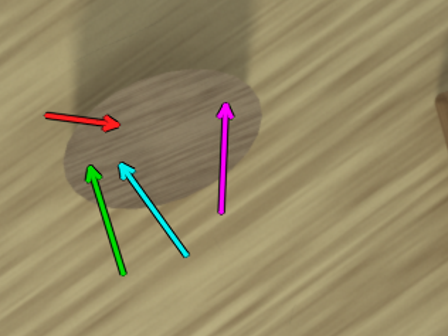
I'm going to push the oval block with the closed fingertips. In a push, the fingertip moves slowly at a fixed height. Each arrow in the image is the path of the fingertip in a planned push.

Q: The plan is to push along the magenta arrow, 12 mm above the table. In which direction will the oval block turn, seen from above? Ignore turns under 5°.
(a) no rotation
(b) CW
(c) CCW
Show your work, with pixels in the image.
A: The push goes from (221, 212) to (225, 105).
In the image, it goes mostly up.
The center of mass is at (160, 134).
The push's line passes right of the center of mass.
Pushing up, right of the center of mass, turns it counterclockwise.
Answer: c
